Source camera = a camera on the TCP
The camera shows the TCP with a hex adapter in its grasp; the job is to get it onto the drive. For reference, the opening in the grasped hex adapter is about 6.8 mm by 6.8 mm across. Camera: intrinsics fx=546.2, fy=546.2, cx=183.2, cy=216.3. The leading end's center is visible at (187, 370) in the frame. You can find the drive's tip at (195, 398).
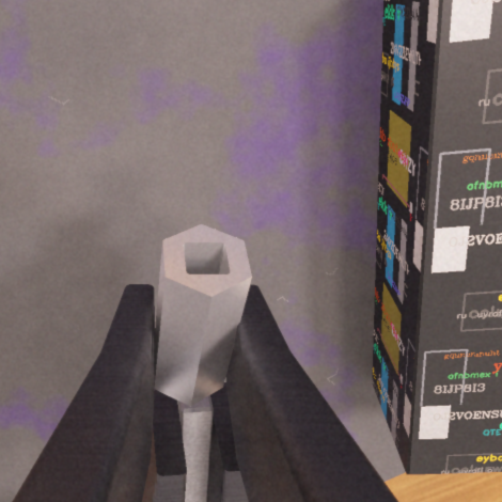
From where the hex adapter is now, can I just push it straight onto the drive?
No. Tilt the hex adapter's rear end 4° to the left and 17° away from the viewer, pivoting on its leading end. Move the hex adapter 1.9 mm to the right. Then push it straight on.
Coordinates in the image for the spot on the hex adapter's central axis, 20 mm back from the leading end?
(197, 307)
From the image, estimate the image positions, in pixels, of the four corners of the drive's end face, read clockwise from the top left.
(181, 389), (206, 387), (210, 407), (184, 408)
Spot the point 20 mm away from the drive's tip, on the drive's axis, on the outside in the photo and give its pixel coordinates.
(199, 316)
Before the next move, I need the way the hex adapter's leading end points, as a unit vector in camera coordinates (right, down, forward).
[-0.09, 0.73, 0.68]
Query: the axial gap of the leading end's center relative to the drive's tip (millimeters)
7.2
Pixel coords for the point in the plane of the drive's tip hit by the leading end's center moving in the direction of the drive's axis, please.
(186, 398)
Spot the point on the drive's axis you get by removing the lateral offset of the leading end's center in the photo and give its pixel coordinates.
(196, 370)
